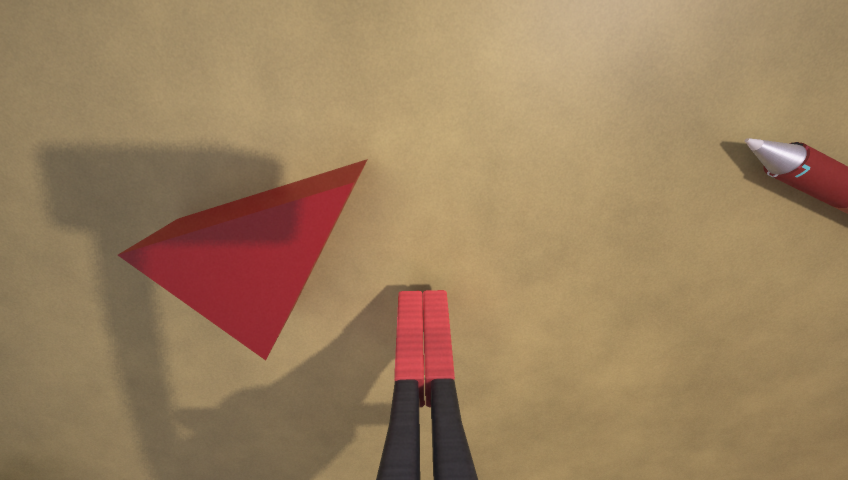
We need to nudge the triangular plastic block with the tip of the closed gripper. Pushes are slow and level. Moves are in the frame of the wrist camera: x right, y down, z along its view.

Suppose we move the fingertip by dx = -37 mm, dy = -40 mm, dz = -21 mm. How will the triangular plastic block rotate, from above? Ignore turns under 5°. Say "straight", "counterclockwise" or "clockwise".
counterclockwise
